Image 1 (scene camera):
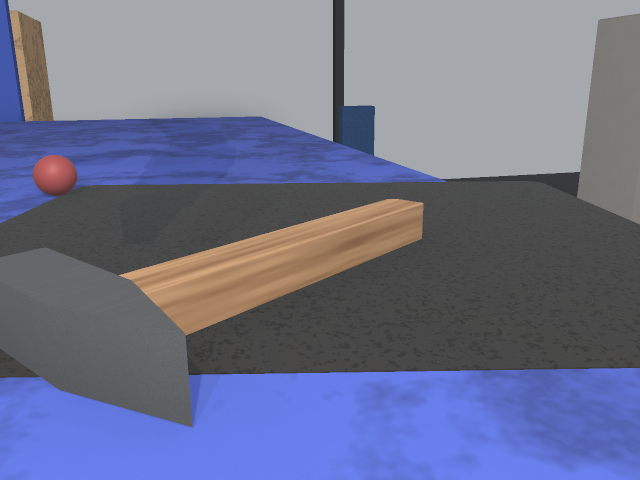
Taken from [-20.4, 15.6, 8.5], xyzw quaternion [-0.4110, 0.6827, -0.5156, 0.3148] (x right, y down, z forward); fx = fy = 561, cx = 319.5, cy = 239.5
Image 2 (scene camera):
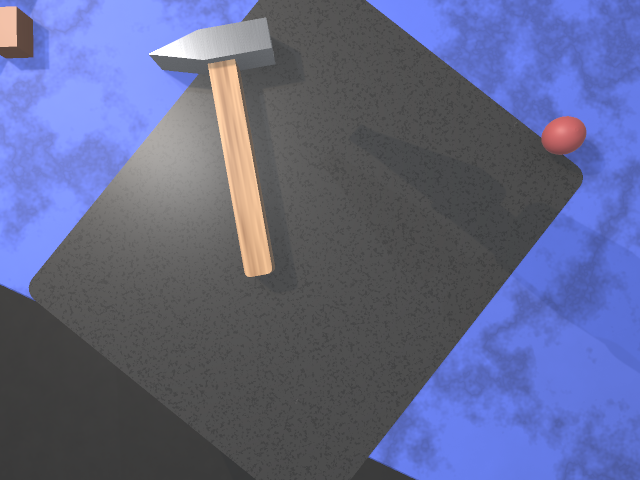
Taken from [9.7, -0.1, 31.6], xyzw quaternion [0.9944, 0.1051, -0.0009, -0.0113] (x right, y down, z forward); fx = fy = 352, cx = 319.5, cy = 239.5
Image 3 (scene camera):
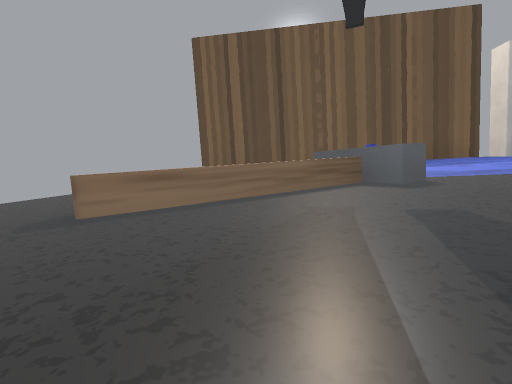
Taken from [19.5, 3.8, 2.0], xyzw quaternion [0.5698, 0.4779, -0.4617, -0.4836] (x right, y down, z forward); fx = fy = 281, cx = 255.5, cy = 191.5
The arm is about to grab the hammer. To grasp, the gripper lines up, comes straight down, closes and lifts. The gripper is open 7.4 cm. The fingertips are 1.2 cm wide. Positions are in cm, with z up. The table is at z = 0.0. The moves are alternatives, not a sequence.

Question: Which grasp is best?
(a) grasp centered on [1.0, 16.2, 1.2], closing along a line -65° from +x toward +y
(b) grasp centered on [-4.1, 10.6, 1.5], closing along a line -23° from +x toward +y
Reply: (a)

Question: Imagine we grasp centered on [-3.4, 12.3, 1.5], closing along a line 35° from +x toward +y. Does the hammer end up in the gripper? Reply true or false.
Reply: false
